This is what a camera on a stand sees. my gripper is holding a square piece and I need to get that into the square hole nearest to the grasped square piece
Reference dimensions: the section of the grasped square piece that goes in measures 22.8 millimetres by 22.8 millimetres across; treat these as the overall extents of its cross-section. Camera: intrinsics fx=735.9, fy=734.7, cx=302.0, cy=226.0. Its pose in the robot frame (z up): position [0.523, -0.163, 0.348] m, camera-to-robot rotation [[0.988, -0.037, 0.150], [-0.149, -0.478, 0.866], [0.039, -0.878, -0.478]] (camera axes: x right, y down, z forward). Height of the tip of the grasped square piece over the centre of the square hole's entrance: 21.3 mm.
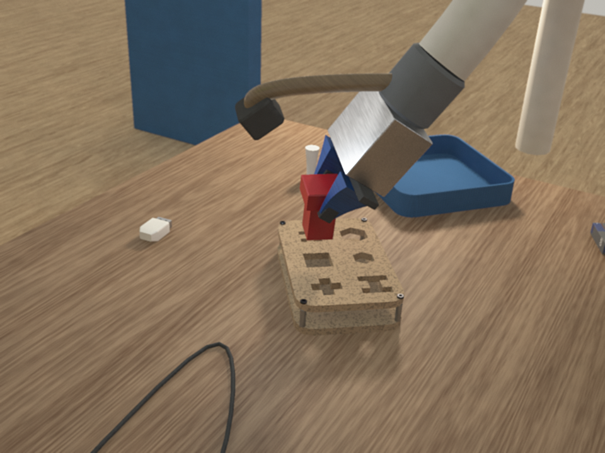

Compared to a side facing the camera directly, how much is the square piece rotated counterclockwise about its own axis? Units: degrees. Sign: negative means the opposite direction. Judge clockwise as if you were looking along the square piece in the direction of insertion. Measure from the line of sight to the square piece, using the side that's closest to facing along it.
16

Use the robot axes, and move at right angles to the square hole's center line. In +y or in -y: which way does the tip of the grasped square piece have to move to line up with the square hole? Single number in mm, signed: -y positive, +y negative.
9.9

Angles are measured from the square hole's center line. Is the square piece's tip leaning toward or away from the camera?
It's leaning away from the camera.

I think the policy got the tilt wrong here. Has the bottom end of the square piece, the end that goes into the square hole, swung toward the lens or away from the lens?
away

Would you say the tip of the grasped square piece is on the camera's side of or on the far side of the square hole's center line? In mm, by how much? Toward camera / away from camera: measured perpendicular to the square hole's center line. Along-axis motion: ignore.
9.7 mm to the far side

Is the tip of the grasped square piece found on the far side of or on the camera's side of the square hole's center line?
far side

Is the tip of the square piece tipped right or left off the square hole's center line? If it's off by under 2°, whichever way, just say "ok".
left

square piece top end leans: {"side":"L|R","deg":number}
{"side":"R","deg":3}

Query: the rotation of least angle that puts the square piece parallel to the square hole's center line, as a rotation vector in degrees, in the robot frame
[-8, -2, 0]

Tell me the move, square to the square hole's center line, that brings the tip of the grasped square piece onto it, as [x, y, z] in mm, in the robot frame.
[0.2, -9.9, 0.0]
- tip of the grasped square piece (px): [317, 232]
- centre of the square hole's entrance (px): [318, 259]
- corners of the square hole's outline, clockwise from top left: [302, 253], [328, 252], [333, 266], [306, 267]
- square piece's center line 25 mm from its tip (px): [320, 209]
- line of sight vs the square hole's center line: 59°
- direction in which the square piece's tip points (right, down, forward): [-0.09, 0.80, 0.59]
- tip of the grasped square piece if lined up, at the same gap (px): [319, 238]
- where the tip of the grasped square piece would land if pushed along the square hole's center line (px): [315, 254]
